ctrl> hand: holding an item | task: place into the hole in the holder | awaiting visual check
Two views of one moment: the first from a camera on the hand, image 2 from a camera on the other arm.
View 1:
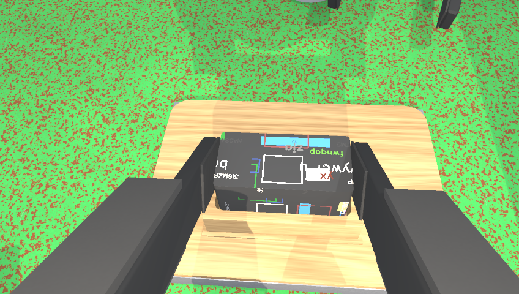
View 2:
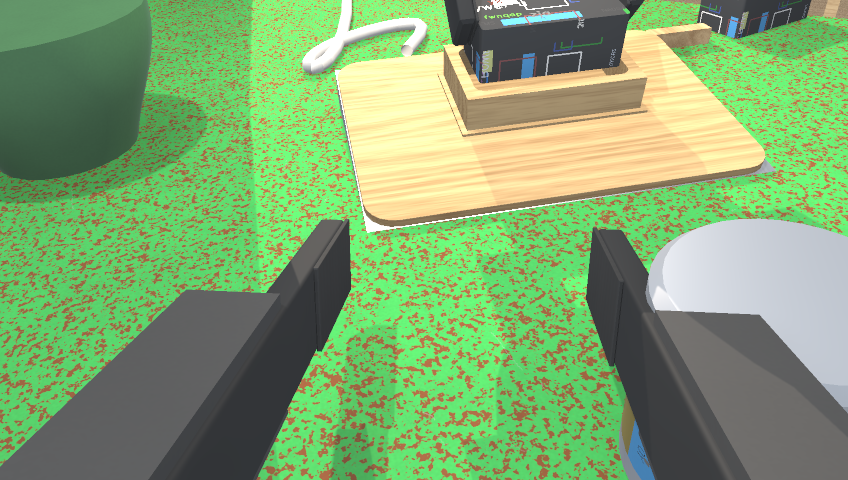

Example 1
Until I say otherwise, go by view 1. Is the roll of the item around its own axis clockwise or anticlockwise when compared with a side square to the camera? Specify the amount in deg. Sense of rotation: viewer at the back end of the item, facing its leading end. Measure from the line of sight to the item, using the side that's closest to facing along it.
1 deg clockwise

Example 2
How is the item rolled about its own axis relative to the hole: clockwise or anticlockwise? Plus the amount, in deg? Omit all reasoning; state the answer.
0 deg
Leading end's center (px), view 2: (539, 57)
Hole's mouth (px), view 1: (283, 181)
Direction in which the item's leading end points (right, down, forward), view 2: [0.02, 0.71, 0.70]
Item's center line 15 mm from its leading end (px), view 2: (544, 18)
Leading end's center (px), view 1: (283, 185)
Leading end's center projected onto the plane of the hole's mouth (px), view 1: (283, 186)
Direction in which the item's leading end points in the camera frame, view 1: [0.04, 0.58, 0.81]
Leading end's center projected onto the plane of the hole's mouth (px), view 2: (539, 57)
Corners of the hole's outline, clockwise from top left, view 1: (223, 150), (347, 155), (351, 217), (213, 210)

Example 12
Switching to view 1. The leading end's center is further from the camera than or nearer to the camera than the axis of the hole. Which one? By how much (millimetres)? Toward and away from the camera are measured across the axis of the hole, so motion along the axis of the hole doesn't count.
2.2 mm nearer

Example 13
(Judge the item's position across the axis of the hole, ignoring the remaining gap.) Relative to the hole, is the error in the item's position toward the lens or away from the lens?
Toward the lens
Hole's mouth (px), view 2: (541, 60)
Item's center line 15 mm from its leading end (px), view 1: (283, 167)
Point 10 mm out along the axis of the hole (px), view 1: (283, 169)
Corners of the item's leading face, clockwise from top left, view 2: (462, 48), (593, 32), (620, 66), (479, 83)
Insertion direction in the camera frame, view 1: [0.04, 0.58, 0.81]
